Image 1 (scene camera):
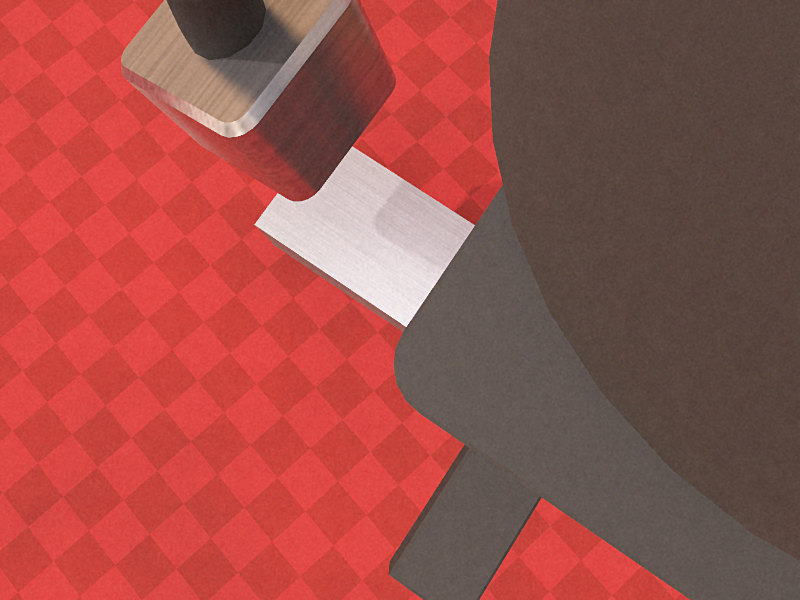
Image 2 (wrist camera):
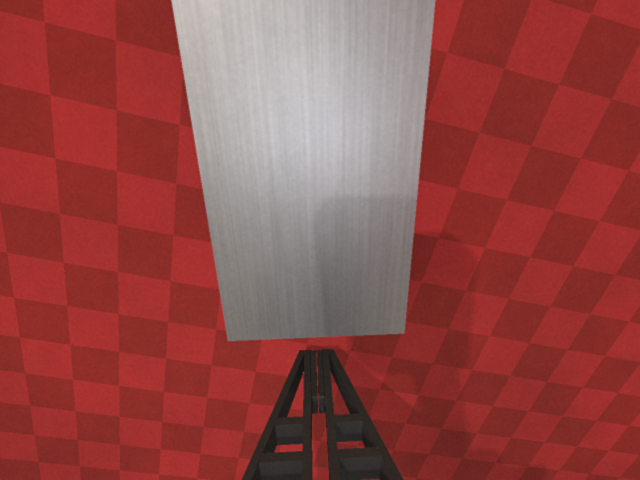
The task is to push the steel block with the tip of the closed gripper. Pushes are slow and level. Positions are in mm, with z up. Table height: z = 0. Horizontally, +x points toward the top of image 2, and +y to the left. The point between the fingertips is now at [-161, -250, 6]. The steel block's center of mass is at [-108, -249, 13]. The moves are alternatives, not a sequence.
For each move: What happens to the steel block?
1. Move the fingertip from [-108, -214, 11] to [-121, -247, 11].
It slides, and turns counterclockwise by about 30° (seen from above).
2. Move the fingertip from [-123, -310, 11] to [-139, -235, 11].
It slides, and turns clockwise by about 50° (seen from above).
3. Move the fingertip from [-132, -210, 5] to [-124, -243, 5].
It slides, and turns counterclockwise by about 25° (seen from above).
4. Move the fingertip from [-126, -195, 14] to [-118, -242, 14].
It slides, and turns counterclockwise by about 15° (seen from above).
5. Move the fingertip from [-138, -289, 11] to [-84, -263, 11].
It slides, and turns counterclockwise by about 15° (seen from above).
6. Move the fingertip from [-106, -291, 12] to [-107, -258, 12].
It slides along with almost no turn.
